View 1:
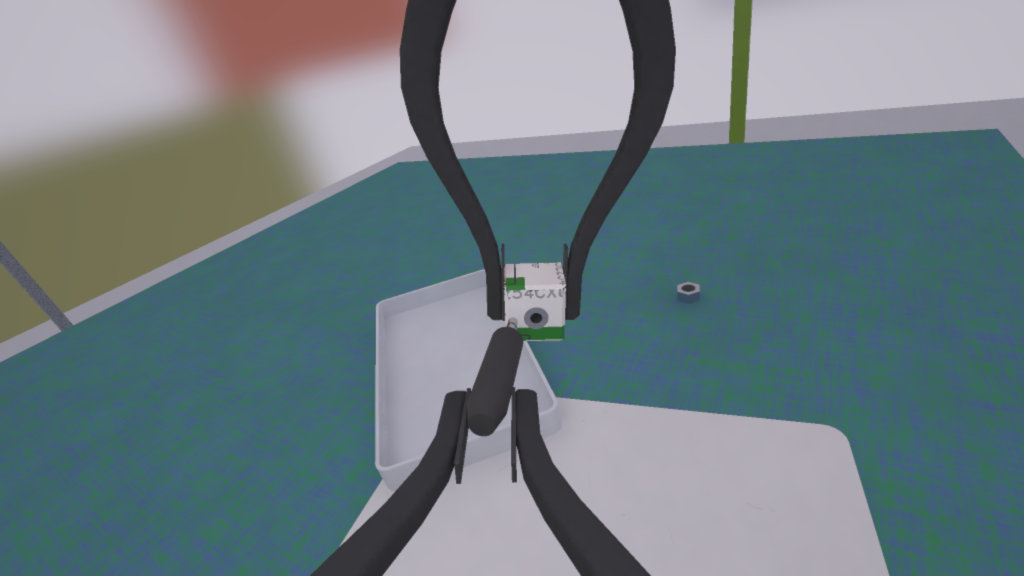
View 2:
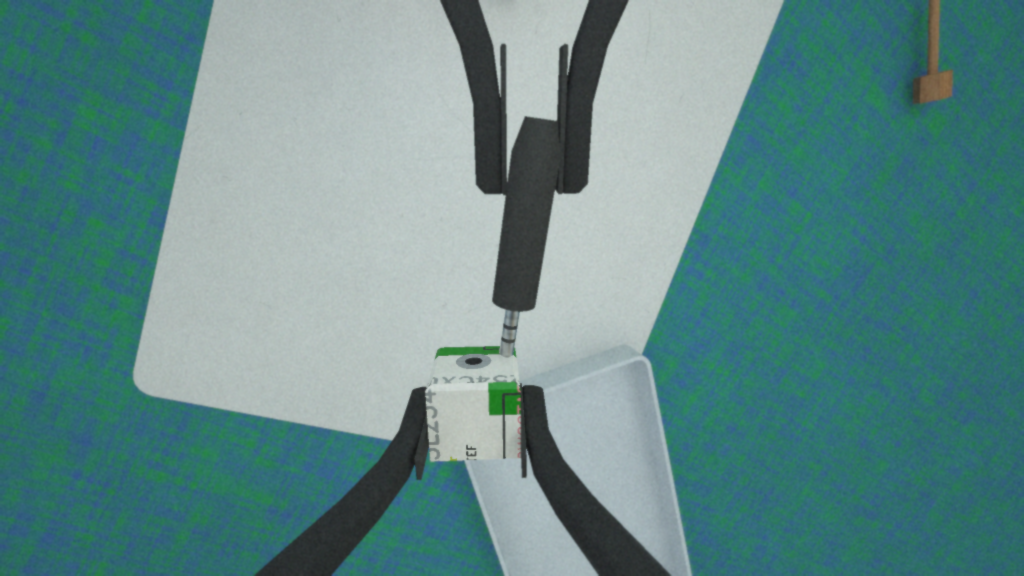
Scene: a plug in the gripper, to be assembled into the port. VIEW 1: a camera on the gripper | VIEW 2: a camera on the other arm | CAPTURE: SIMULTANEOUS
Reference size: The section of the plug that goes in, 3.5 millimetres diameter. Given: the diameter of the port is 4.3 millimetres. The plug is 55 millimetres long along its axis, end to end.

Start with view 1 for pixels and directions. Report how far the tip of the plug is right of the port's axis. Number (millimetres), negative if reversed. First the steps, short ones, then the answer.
Tip at (513, 321), port at (536, 318)
Gap along the axis ≈ 1.3 mm
Pushed straight in, it lands at (513, 319)
Its miss has a component of 22.9 px left
Scale that way ≈ 2.88 px/mm
Offset = 22.9 / 2.88 = 8.0 mm
Answer: -8.0
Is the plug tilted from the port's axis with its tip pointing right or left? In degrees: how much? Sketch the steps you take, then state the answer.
Tip at (513, 321)
50 mm back along its center line: (485, 413)
If it were straight, that would be at (514, 426)
The difference has a component of 27.8 px left
At about 4.06 px/mm, that's 27.8 / 4.06 = 6.8 mm
Its back end leans asin(6.8 / 50) = 8° that way, so its tip points right
Answer: right, 8 degrees
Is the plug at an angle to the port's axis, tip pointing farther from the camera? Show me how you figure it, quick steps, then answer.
Tip at (513, 321)
50 mm back along its center line: (485, 413)
If it were straight, that would be at (514, 426)
The difference has a component of 12.9 px closer to the camera
At about 3.08 px/mm, that's 12.9 / 3.08 = 4.2 mm
Its back end leans asin(4.2 / 50) = 5° that way, so its tip points farther from the camera
Answer: yes
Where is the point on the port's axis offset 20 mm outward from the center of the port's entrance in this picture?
(539, 351)
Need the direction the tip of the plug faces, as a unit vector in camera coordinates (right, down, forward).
[0.13, -0.40, 0.91]
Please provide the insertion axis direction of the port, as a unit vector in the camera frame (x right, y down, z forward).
[-0.01, -0.47, 0.88]
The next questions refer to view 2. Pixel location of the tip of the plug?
(506, 355)
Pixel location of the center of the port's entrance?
(473, 361)
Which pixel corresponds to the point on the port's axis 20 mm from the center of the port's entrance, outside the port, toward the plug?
(470, 282)
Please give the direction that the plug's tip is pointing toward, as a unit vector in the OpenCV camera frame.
[-0.14, 0.92, 0.36]
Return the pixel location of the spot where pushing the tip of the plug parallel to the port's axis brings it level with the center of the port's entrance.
(506, 360)
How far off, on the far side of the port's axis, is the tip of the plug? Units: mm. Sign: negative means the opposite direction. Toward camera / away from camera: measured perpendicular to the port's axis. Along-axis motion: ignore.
0.1
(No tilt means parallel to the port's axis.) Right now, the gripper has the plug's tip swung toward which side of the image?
Left
